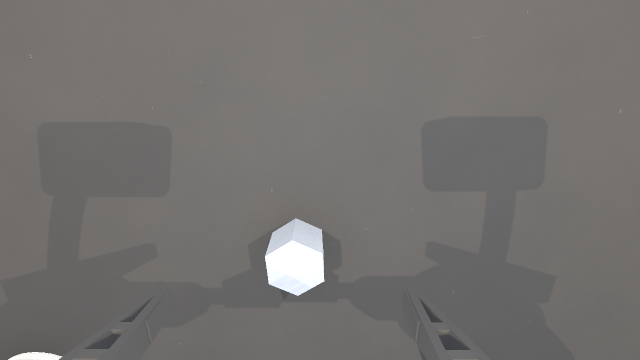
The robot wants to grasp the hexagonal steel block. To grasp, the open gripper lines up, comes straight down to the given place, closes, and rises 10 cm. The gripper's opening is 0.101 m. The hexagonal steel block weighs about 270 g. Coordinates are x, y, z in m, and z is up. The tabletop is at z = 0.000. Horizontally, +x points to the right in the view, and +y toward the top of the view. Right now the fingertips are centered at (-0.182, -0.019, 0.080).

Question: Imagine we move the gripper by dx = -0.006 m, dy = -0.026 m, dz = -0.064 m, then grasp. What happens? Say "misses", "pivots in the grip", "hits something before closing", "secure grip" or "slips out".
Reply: secure grip

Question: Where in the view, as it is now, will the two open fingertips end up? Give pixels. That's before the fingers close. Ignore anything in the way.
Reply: (217, 262) and (364, 262)

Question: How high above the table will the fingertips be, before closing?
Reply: 0.016 m

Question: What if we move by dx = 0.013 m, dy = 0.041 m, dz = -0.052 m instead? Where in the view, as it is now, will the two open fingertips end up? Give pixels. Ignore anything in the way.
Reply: (229, 173) and (406, 174)

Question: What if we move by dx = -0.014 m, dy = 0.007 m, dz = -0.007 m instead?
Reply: (148, 273) and (369, 274)

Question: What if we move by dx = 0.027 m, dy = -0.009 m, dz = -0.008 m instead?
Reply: (241, 300) and (451, 300)

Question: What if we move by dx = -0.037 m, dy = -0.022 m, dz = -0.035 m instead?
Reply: (145, 285) and (319, 286)
